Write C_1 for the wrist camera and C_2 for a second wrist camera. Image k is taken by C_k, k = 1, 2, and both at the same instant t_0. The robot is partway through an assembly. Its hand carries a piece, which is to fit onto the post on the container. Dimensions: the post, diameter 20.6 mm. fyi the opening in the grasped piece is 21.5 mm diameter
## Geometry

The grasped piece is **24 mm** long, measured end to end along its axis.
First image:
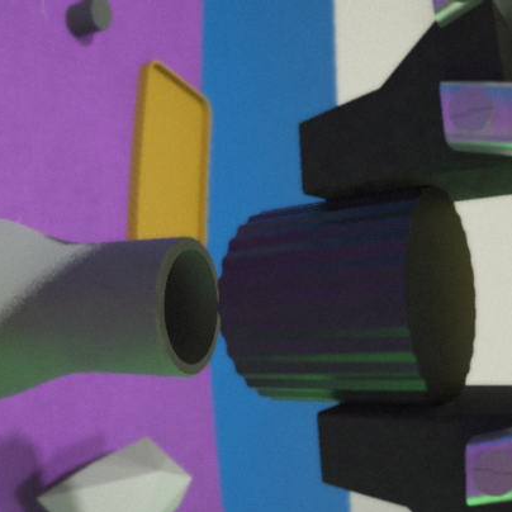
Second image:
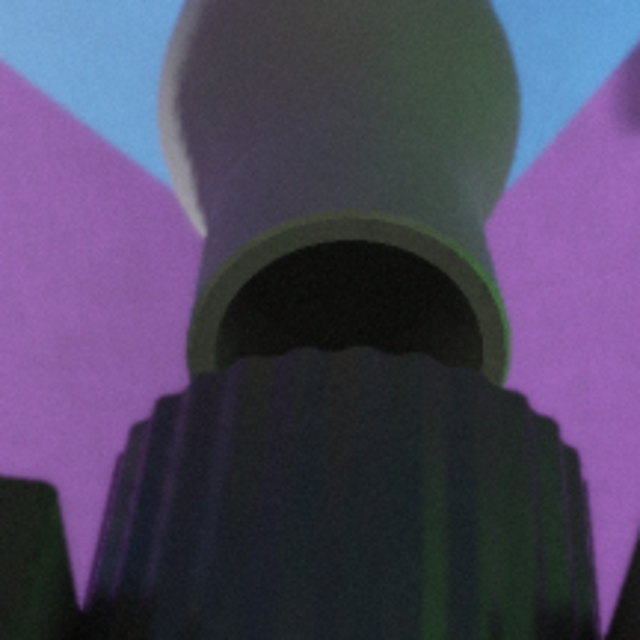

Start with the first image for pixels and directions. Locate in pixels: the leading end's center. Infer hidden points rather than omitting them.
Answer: (279, 305)
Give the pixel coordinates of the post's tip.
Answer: (193, 306)
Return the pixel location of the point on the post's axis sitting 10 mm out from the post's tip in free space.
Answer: (256, 306)
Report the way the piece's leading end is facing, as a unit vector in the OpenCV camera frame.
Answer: [-0.88, 0.05, 0.47]
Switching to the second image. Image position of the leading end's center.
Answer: (349, 509)
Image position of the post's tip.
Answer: (349, 360)
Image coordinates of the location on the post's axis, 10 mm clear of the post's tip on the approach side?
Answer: (352, 447)
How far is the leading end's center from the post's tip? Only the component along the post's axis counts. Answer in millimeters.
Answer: 14.0 mm
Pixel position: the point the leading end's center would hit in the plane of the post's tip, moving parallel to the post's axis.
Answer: (345, 380)
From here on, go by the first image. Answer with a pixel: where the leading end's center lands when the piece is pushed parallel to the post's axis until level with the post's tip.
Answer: (188, 306)
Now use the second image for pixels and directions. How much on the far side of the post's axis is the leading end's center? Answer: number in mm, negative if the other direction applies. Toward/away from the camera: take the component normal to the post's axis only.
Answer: +1.4
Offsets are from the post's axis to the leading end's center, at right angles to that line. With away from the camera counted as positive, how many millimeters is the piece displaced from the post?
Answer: 1.4 mm
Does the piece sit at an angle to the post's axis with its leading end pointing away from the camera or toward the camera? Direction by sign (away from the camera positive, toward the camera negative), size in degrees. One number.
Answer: -16
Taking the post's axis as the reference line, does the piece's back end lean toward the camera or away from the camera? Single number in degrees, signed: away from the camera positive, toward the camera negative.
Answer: +16
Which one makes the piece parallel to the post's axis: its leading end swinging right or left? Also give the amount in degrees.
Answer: Left, 4°
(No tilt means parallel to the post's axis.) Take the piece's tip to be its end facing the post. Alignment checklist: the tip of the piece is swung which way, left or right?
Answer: right
